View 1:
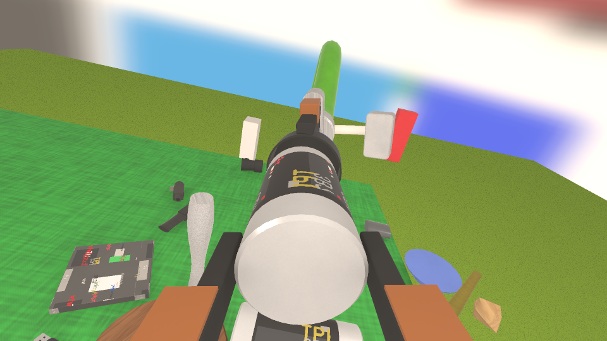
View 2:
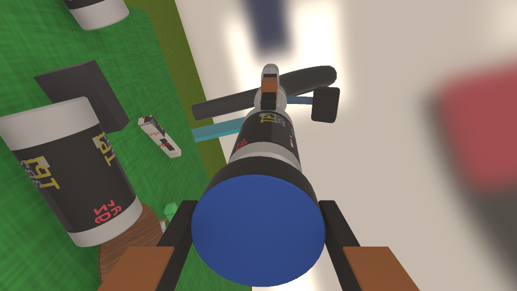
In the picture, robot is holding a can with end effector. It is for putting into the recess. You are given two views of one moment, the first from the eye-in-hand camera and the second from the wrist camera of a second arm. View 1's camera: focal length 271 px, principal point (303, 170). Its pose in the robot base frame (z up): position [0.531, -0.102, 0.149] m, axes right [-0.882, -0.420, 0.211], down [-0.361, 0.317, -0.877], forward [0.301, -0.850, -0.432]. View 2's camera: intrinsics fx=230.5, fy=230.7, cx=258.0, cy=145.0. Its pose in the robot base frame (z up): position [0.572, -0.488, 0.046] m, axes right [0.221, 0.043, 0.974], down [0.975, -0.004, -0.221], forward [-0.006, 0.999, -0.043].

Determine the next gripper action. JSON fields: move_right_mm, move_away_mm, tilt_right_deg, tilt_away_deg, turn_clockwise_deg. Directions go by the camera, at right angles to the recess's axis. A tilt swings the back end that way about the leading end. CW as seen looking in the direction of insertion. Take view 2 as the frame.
{"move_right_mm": -0.5, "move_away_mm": 0.6, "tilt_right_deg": 1, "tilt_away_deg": 7, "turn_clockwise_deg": 0}
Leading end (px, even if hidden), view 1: (301, 179)
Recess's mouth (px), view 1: (303, 171)
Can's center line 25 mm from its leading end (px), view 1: (301, 190)
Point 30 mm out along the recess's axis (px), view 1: (299, 182)
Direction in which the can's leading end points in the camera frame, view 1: [-0.01, -0.33, 0.94]
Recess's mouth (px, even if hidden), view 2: (259, 208)
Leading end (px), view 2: (262, 190)
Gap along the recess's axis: 24 mm
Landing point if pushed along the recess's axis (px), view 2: (260, 207)
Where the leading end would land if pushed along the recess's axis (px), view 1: (304, 171)
